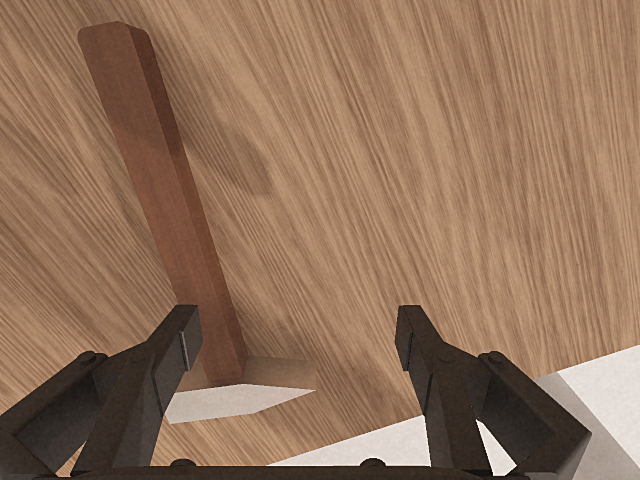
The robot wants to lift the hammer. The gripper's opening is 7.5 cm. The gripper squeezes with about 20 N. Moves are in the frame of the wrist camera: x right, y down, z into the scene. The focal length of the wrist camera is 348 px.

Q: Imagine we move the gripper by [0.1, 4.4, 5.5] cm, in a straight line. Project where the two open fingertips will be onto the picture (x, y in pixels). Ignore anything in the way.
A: [237, 381] and [375, 381]

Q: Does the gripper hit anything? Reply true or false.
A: true

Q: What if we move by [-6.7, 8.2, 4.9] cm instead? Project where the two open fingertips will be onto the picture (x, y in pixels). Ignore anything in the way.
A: [105, 456] and [248, 456]

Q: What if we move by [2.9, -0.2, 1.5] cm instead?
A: [280, 311] and [455, 311]
